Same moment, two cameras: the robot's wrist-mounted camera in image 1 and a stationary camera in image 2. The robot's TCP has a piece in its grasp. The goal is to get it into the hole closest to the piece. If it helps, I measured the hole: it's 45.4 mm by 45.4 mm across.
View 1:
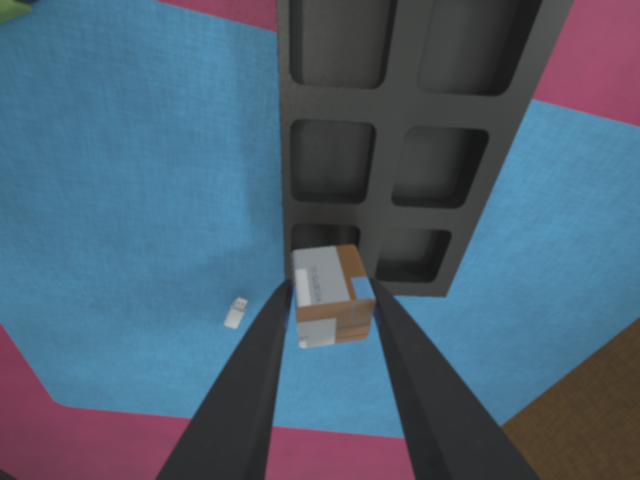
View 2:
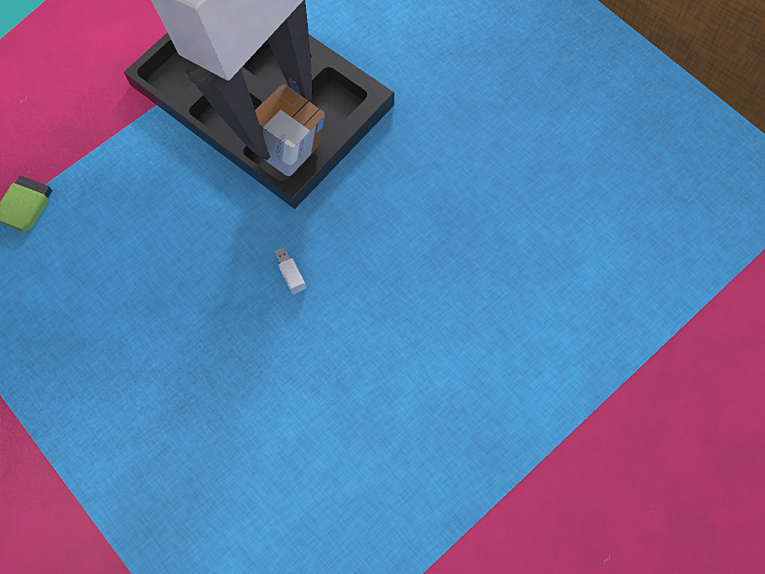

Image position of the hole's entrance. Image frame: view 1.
[324, 253]
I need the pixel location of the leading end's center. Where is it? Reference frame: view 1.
[323, 270]
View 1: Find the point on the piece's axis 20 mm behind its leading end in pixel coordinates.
[328, 294]
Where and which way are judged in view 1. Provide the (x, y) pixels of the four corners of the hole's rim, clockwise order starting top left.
[290, 222], [362, 225], [353, 280], [291, 278]
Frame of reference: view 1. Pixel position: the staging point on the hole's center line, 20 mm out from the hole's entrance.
[324, 272]
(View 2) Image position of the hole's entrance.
[280, 148]
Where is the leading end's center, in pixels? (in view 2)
[284, 145]
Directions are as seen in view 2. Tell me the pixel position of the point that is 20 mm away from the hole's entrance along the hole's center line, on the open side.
[277, 134]
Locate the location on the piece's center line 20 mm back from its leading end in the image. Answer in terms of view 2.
[286, 131]
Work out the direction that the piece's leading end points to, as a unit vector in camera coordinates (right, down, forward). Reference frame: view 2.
[-0.17, 0.39, 0.91]
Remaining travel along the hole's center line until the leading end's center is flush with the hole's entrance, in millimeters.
10 mm
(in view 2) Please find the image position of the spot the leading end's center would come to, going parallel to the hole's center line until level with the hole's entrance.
[286, 152]
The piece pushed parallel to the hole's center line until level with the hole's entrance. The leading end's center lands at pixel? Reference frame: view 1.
[323, 260]
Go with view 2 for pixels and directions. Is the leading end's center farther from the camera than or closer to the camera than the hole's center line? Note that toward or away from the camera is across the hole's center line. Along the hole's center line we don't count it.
Closer
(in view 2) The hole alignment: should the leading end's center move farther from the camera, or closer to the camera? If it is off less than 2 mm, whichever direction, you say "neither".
Farther
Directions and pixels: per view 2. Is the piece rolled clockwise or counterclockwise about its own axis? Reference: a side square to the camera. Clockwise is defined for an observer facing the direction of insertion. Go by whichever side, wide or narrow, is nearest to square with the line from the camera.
Clockwise
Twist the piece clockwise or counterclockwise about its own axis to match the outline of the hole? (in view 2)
Clockwise
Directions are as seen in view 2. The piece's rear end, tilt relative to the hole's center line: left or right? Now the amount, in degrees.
11 degrees right
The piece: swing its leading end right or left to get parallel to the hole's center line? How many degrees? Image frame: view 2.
11 degrees right
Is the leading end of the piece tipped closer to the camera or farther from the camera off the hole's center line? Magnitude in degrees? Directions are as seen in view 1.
8 degrees closer
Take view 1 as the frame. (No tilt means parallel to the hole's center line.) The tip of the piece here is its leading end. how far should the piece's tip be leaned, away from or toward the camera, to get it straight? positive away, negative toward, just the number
+8°
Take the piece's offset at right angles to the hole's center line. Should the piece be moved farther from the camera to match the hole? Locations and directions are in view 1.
No
